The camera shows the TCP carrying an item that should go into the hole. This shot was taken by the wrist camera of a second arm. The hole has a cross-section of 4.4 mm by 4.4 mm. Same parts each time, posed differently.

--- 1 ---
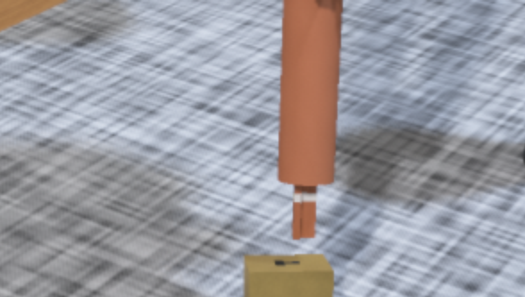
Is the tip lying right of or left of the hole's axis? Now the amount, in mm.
right, 2.9 mm
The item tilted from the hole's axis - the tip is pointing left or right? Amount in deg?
left, 2 degrees
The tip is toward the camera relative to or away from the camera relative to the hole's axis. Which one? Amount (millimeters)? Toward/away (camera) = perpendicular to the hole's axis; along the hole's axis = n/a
away, 1.8 mm
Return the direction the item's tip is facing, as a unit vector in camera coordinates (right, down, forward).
[-0.02, 0.93, 0.38]

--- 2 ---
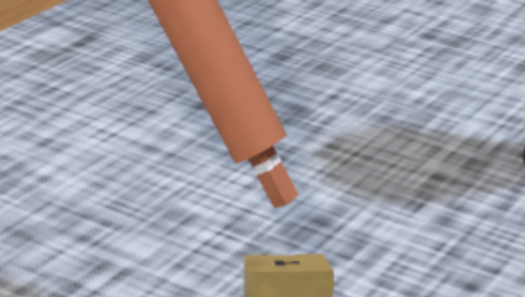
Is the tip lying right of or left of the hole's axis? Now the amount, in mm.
right, 0.1 mm
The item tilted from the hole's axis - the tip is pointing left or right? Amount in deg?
right, 28 degrees
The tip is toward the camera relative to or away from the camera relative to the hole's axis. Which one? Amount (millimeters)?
toward, 3.7 mm
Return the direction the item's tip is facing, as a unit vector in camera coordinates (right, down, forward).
[0.48, 0.83, 0.29]

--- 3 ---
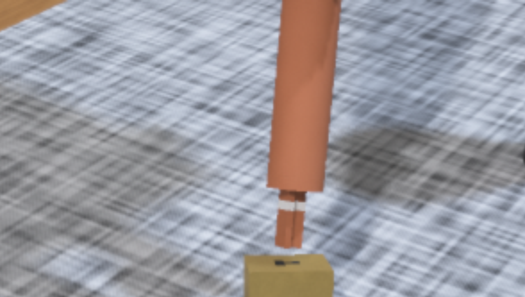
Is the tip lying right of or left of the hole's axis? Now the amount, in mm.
right, 0.4 mm
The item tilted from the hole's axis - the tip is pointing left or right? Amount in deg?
left, 5 degrees
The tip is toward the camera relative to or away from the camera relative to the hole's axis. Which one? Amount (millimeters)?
toward, 1.6 mm
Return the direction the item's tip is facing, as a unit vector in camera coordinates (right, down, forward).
[-0.08, 0.97, 0.25]

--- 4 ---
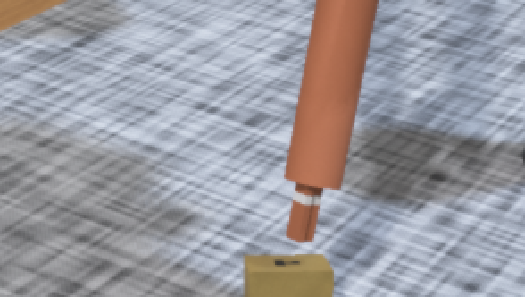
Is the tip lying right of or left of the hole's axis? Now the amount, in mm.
right, 2.5 mm
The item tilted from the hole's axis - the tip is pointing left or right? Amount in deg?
left, 10 degrees
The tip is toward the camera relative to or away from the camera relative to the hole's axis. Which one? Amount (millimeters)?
toward, 2.6 mm
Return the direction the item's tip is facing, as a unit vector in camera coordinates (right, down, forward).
[-0.18, 0.93, 0.32]

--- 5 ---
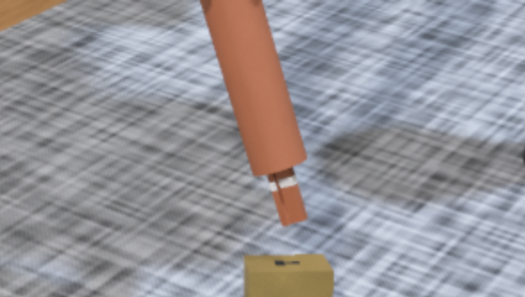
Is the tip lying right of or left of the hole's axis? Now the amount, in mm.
right, 1.6 mm
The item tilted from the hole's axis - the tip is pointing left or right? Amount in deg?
right, 17 degrees
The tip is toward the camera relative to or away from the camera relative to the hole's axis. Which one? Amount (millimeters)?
away, 2.2 mm
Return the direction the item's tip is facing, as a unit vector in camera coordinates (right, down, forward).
[0.30, 0.90, 0.33]
